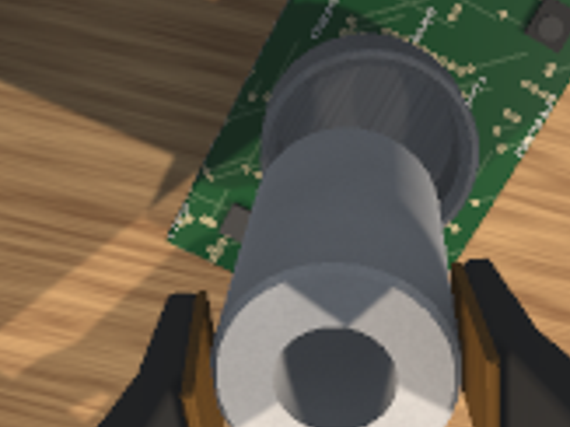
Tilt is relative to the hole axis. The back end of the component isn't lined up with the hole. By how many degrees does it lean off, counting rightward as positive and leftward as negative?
-3°

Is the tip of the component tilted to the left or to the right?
The tip is tilted to the right.

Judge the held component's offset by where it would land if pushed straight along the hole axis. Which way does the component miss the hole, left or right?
left

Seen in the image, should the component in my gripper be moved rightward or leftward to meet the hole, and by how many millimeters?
Rightward, 6 mm

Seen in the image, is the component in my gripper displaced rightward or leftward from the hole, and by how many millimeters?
Leftward, 6 mm

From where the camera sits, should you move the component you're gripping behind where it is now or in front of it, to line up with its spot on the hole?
In front

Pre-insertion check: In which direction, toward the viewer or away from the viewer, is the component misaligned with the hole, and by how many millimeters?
Away from the viewer, 6 mm

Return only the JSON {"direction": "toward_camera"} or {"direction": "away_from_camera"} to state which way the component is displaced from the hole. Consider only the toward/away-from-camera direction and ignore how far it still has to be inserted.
{"direction": "away_from_camera"}
